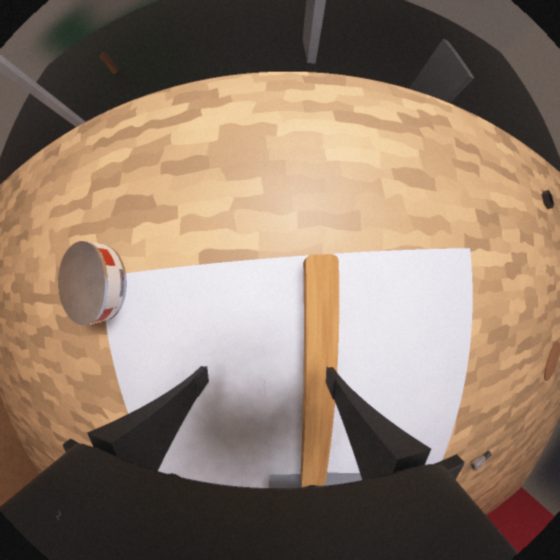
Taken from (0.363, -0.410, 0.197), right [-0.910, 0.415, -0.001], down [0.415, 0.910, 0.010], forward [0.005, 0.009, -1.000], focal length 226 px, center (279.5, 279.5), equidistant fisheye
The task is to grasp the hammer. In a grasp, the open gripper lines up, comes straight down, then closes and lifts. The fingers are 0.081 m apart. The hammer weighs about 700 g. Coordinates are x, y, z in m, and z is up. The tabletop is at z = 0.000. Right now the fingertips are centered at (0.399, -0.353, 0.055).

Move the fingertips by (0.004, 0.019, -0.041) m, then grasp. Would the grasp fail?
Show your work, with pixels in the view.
Open fingertips: (228, 374) and (320, 374)
Their height above the table: 0.015 m
Way in: a finger hits the hammer at (321, 384).
Answer: Yes

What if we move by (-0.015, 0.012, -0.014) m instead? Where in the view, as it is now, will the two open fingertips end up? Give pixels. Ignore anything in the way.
(237, 373) and (345, 371)

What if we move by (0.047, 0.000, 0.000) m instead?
(159, 390) and (262, 400)
